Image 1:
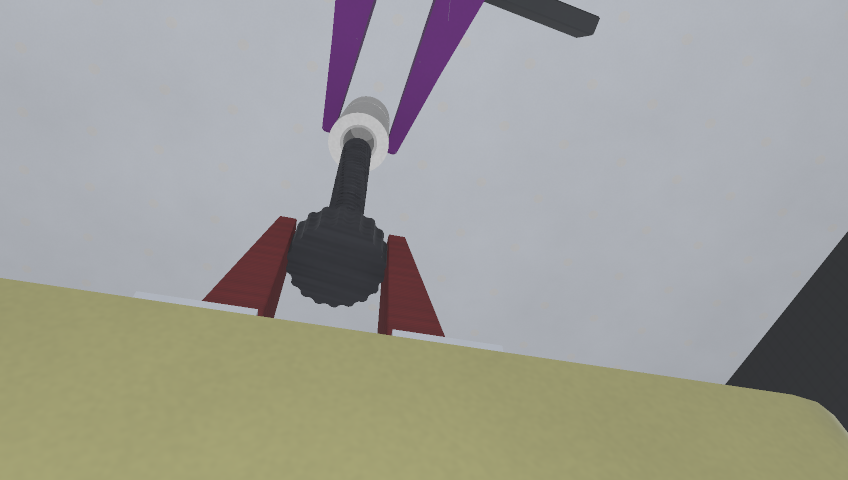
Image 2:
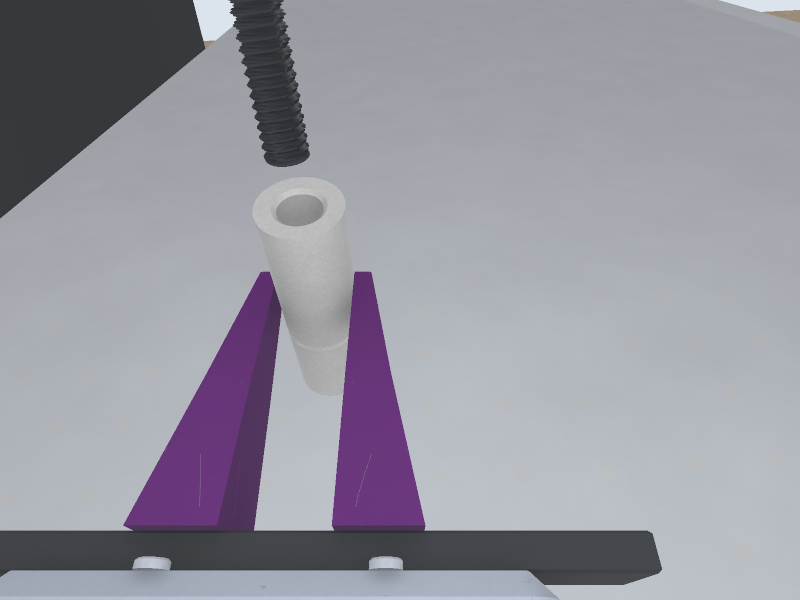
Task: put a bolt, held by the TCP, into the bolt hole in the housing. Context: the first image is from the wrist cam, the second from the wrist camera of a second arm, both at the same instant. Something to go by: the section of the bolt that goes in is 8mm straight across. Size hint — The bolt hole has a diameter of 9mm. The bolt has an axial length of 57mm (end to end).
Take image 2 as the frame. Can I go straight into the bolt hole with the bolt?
Not yet. Swing the bolt's back end 14° toward the camera, pivoting on its leading end. Then guide it straight in.
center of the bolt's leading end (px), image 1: (357, 150)
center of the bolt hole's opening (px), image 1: (358, 143)
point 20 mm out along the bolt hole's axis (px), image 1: (354, 155)
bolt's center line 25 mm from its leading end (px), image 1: (349, 192)
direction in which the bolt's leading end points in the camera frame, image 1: [-0.02, -0.52, 0.85]
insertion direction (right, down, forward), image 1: [-0.05, -0.30, 0.95]
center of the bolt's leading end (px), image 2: (288, 158)
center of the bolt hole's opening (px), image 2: (299, 206)
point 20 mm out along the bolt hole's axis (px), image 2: (278, 110)
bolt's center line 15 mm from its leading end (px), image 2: (268, 64)
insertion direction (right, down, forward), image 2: [0.00, 0.61, 0.79]
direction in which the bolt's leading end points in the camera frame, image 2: [0.06, 0.78, 0.63]
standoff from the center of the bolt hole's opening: 10.7 mm
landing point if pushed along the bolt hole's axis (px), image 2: (298, 205)
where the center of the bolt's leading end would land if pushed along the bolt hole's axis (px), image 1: (359, 144)
